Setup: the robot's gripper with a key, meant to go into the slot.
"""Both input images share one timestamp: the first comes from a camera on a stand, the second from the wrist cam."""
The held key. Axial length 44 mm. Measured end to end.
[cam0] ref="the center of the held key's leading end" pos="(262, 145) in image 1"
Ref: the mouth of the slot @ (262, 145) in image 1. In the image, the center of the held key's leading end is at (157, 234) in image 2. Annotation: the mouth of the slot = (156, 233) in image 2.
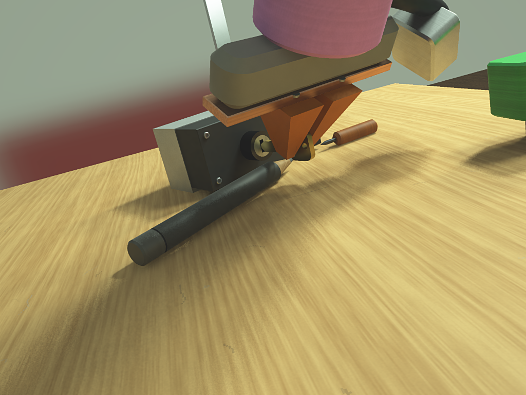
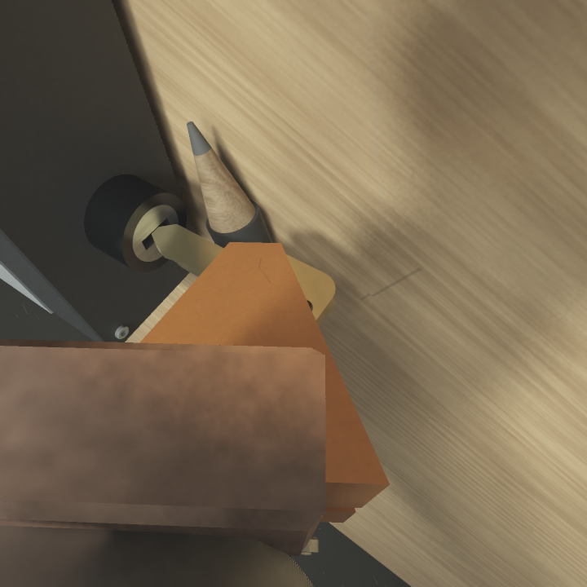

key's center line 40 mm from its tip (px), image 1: (306, 145)
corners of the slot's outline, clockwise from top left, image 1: (259, 140), (262, 138), (265, 151), (262, 152)
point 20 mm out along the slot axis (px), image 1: (282, 146)
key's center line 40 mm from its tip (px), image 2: (301, 312)
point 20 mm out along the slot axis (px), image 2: (225, 270)
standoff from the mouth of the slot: 0.2 mm
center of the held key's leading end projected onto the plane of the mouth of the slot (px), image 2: (156, 233)
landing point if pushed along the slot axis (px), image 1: (262, 145)
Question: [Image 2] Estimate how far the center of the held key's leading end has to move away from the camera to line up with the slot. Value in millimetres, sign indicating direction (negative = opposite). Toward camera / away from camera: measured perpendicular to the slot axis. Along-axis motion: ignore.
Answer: 0.1
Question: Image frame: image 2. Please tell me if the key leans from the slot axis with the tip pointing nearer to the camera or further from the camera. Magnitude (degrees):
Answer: further, 2 degrees
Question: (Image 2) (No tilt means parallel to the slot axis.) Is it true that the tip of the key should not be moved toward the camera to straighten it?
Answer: No
